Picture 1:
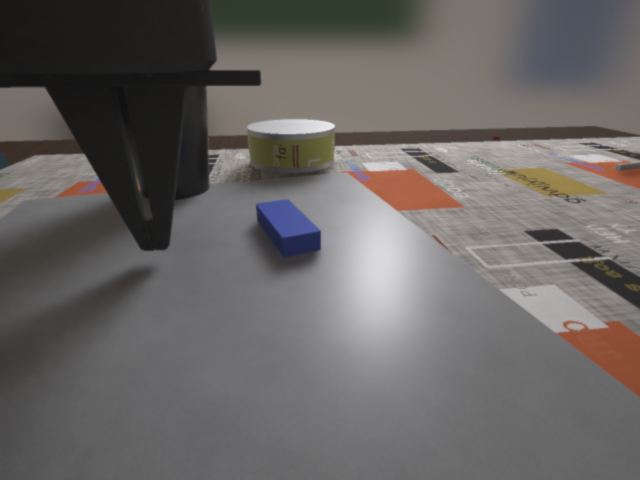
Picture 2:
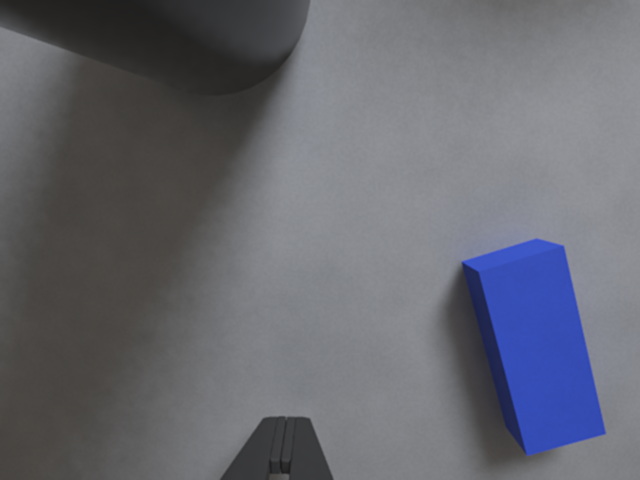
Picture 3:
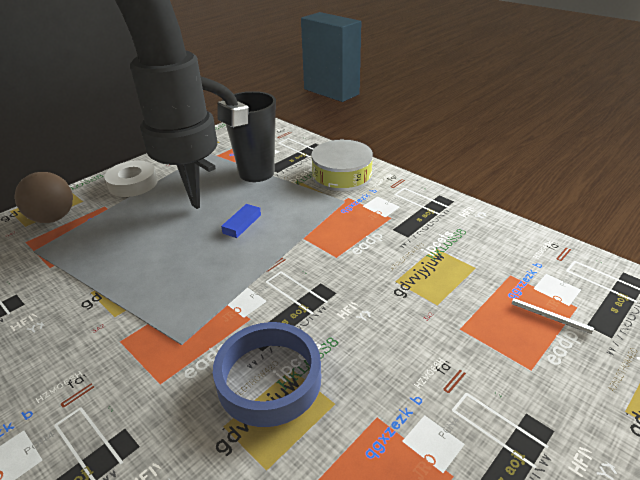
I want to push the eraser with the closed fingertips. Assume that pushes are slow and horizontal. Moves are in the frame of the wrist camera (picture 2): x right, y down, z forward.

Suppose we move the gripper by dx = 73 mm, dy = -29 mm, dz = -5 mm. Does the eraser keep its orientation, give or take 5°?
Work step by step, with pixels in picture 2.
The push goes from (286, 422) to (553, 326).
In picture 2, it goes mostly right.
The center of mass is at (531, 345).
The push's line passes above the center of mass.
Pushing right, above the center of mass, turns it clockwise.
Answer: No.
